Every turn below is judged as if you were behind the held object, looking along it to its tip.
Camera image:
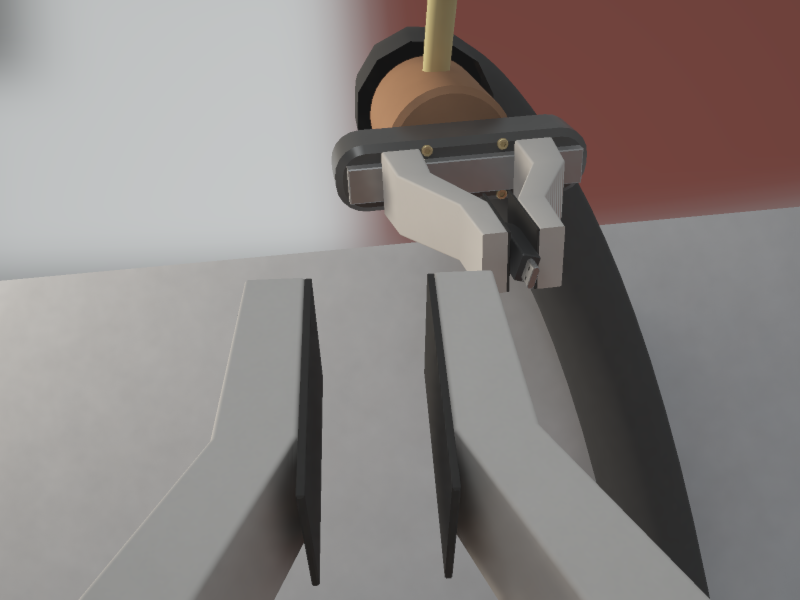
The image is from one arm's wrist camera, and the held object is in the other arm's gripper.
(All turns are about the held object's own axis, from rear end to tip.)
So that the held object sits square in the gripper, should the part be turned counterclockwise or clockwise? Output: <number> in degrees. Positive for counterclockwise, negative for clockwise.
-17
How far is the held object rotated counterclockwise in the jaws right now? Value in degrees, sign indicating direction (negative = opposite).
17
